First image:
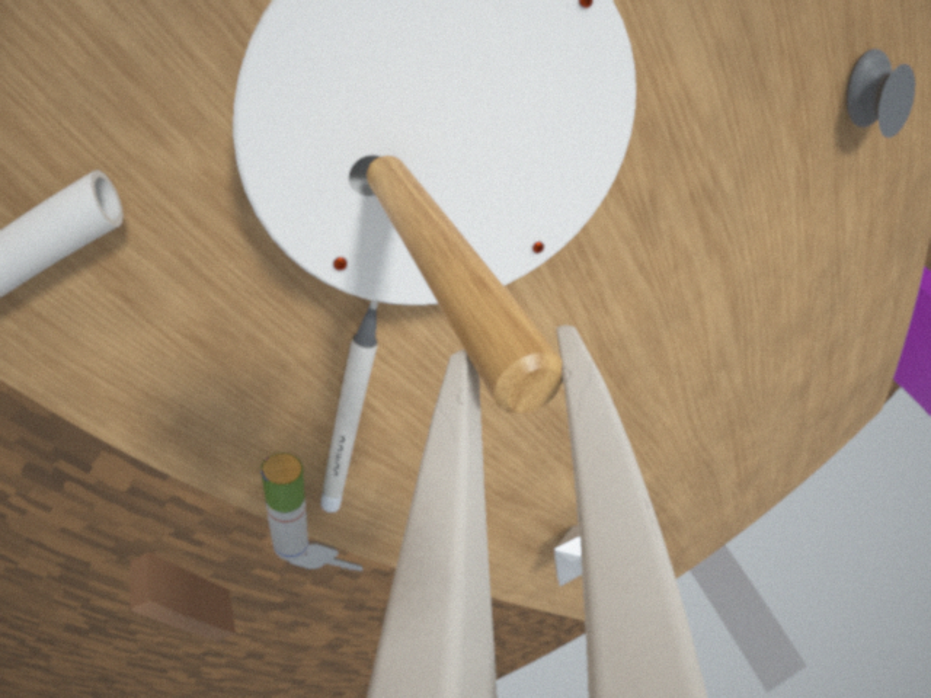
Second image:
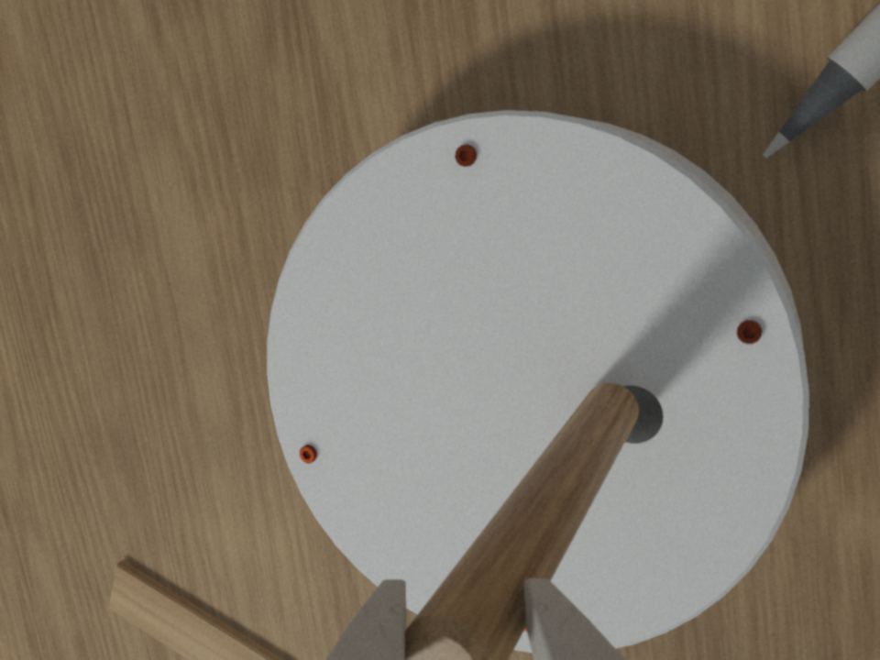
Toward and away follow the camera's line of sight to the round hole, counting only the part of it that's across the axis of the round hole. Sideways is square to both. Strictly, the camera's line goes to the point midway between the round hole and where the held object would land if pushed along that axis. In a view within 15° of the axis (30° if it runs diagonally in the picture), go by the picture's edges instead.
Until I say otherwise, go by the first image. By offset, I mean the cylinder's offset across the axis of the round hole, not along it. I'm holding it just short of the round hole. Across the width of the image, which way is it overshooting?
To the right.

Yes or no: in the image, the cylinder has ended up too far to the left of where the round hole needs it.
No

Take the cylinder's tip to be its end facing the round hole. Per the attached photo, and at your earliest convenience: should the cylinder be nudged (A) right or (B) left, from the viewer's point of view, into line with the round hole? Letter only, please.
B

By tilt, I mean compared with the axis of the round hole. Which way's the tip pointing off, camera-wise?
Away from the camera.

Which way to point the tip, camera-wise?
Toward the camera.

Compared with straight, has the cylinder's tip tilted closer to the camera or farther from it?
Farther from the camera.
